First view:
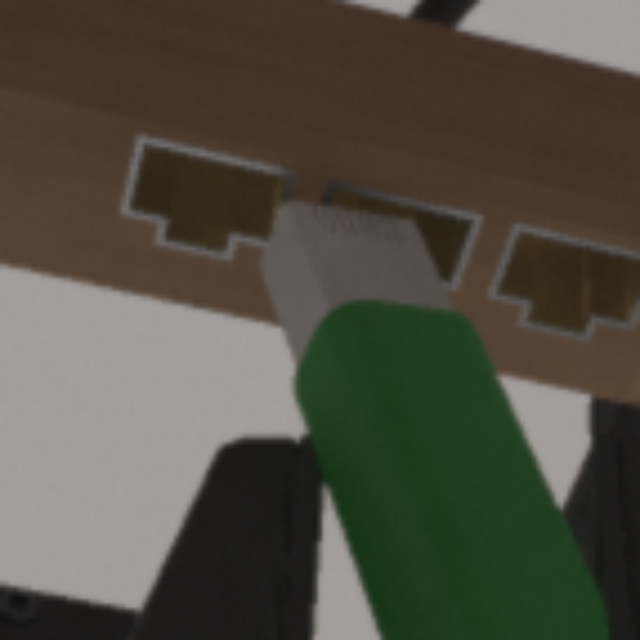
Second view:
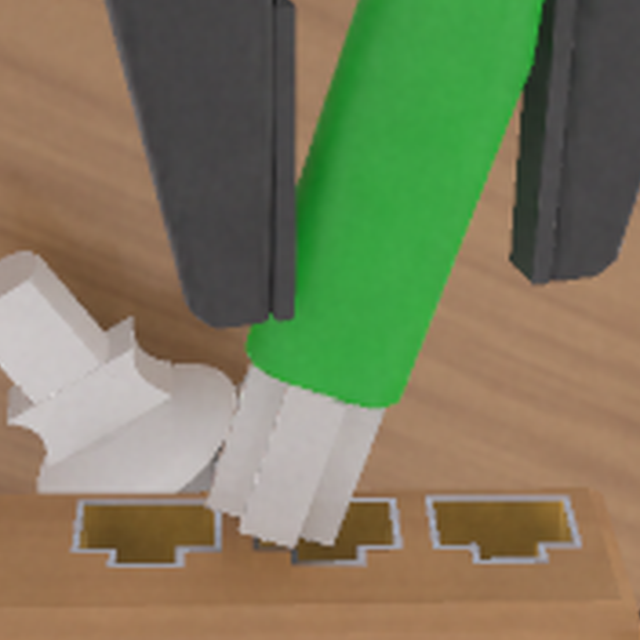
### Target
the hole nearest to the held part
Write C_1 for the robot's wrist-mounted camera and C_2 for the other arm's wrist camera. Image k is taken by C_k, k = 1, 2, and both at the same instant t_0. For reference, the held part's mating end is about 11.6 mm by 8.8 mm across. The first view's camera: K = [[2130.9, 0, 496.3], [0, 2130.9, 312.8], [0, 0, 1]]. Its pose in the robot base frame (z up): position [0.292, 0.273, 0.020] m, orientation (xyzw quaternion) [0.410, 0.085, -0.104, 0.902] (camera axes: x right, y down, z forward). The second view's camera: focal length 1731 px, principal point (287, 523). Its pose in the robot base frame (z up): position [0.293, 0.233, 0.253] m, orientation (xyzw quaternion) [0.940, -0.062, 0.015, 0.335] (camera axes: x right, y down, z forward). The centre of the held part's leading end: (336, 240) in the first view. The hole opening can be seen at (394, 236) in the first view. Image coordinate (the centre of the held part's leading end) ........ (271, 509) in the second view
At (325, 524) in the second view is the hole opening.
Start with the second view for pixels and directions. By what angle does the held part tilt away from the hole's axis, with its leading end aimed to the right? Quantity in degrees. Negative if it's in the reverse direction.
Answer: -17
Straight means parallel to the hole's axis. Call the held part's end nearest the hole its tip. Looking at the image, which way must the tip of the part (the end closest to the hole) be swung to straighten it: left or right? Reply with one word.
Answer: right
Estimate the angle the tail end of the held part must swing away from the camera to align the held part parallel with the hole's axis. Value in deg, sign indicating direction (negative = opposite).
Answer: -3
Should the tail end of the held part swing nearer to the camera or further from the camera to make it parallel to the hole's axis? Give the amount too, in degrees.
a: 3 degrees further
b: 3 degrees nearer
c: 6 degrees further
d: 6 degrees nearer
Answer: b
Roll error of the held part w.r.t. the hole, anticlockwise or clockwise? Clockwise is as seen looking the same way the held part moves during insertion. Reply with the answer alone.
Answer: clockwise
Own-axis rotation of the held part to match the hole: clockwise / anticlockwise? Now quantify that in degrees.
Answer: anticlockwise, 7 degrees
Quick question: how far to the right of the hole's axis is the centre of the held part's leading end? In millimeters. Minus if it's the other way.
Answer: -4.8
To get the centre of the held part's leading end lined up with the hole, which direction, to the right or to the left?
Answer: right
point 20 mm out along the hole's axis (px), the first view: (387, 390)
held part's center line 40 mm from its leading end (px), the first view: (478, 589)
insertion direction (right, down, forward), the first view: [-0.01, -0.62, 0.79]
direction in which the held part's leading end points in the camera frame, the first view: [-0.30, -0.63, 0.72]
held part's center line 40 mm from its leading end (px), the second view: (423, 87)
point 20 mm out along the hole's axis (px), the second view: (329, 326)
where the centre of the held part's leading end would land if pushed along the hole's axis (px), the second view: (272, 527)
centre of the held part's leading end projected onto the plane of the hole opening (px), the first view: (337, 226)
